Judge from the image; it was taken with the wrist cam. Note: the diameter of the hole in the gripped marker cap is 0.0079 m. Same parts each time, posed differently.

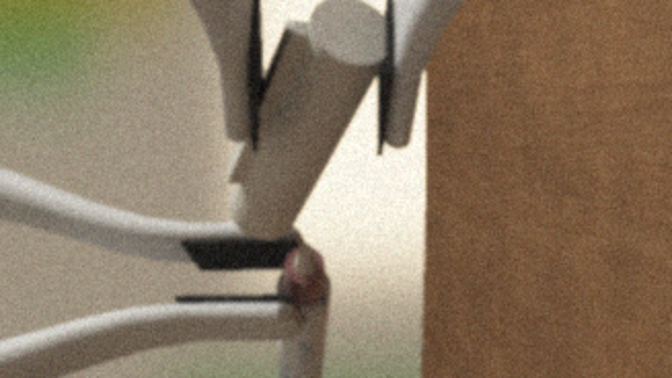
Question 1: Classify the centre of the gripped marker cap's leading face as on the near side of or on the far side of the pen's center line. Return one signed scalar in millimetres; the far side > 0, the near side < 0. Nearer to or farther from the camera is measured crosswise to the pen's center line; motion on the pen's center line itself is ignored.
4.5
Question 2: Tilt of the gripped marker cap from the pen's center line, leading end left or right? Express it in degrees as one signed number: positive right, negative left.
-16
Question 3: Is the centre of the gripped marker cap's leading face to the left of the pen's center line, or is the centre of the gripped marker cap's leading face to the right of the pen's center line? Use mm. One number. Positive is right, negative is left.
-6.6

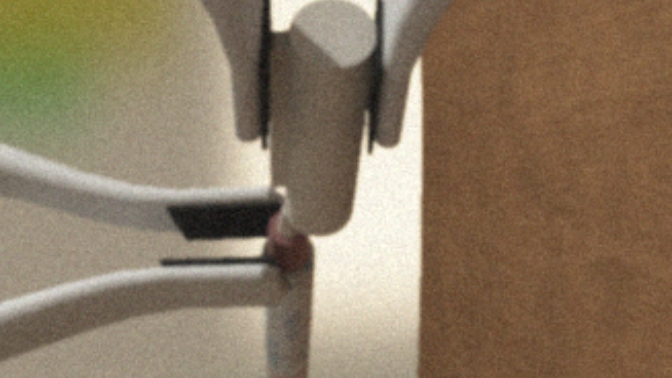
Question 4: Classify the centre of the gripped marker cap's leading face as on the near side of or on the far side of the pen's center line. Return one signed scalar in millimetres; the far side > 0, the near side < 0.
-0.8
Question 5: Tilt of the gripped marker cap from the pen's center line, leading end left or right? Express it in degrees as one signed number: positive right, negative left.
-1
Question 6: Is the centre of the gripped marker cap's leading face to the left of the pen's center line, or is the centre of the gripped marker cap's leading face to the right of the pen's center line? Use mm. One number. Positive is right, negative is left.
4.7

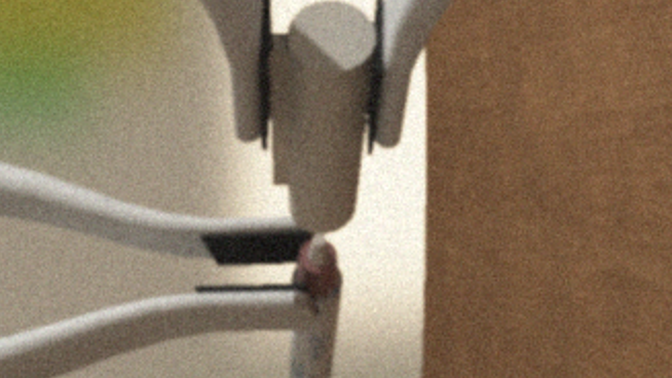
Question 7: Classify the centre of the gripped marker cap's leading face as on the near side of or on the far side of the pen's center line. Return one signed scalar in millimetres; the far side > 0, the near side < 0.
0.0
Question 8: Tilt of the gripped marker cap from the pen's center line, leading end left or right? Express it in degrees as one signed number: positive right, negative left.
0
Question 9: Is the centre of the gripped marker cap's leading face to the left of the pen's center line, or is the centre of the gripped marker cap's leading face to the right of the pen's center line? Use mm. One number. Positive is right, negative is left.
0.0
